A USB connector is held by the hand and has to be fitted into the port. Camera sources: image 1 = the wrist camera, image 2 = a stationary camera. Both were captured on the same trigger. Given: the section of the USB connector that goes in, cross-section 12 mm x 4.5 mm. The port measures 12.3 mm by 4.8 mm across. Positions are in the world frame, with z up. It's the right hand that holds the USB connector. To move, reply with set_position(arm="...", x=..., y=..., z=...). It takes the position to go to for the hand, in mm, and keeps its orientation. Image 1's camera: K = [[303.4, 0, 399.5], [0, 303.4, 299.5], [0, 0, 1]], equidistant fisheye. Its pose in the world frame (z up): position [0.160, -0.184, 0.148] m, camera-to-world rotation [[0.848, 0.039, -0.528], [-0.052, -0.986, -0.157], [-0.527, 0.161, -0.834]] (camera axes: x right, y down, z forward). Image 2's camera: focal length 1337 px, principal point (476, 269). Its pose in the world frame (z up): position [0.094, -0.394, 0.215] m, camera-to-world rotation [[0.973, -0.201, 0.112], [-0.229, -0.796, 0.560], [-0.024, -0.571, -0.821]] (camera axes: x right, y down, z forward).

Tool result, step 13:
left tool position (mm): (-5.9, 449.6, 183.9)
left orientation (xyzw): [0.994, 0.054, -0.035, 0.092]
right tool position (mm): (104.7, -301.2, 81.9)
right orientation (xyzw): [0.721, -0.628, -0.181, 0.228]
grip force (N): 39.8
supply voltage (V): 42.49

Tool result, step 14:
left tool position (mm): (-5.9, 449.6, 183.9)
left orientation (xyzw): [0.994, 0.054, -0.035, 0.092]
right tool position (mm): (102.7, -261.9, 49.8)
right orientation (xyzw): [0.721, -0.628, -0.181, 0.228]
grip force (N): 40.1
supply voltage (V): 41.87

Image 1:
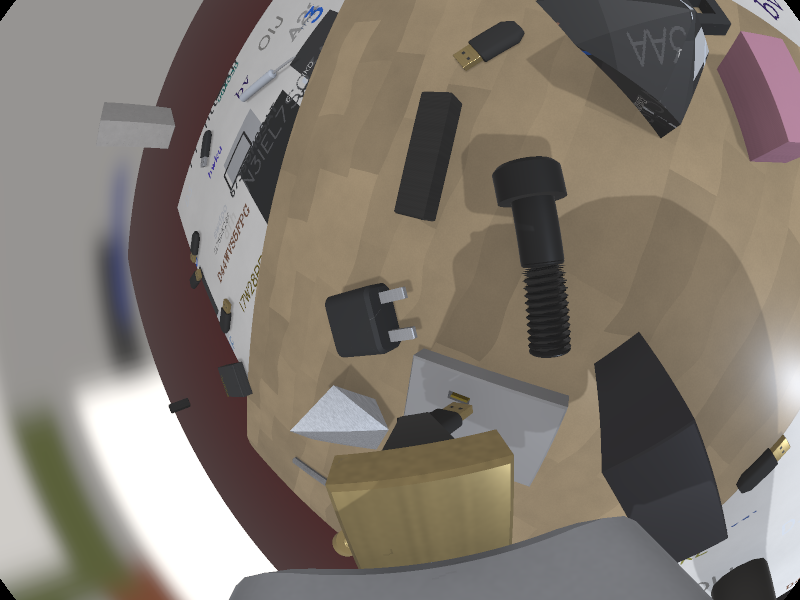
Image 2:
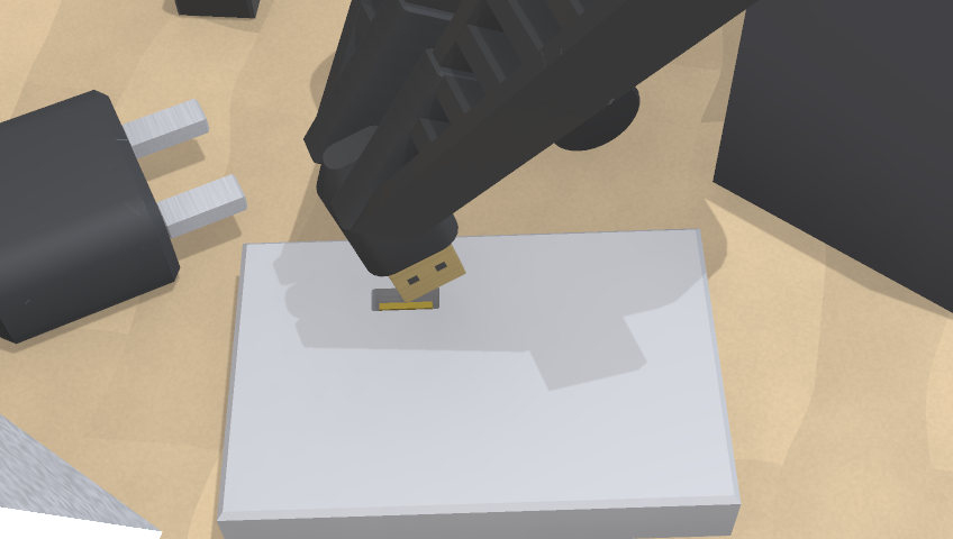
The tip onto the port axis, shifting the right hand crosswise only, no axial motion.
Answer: set_position(arm="right", x=97.7, y=-260.6, z=49.8)
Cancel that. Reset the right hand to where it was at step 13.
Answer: set_position(arm="right", x=104.7, y=-301.2, z=81.9)
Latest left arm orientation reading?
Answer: [0.994, 0.054, -0.035, 0.092]
